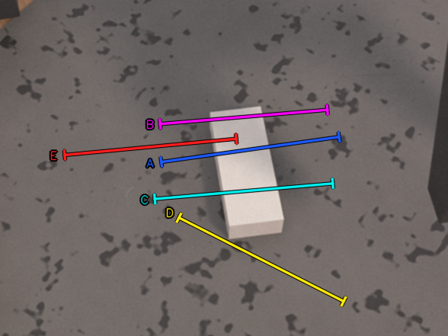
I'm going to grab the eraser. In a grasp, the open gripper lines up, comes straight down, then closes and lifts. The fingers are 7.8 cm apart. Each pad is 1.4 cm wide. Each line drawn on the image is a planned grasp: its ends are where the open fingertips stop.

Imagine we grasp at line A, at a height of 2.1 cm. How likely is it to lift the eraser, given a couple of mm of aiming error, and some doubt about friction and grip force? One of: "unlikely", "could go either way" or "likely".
unlikely
